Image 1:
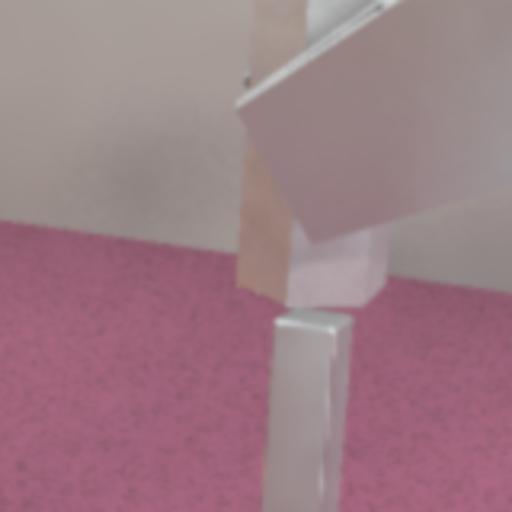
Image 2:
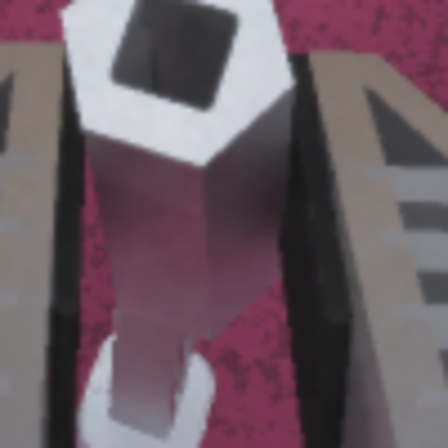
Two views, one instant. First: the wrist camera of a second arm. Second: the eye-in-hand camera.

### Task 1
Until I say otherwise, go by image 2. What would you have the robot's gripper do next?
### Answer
Swing the grasped adapter's top 4 deg right, pivoting on its bottom. Shift the grasped adapter 1.6 mm left and 0.8 mm toward the camera. Then guide it straight on.
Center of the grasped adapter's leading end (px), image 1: (311, 286)
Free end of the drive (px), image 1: (314, 316)
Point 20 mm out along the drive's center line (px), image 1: (329, 114)
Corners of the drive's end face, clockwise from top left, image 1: (272, 319), (294, 305), (354, 314), (335, 329)
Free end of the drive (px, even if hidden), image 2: (166, 260)
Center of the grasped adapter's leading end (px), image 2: (189, 244)
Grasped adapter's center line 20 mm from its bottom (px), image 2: (183, 152)
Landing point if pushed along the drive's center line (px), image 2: (188, 255)
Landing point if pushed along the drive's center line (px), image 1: (309, 312)
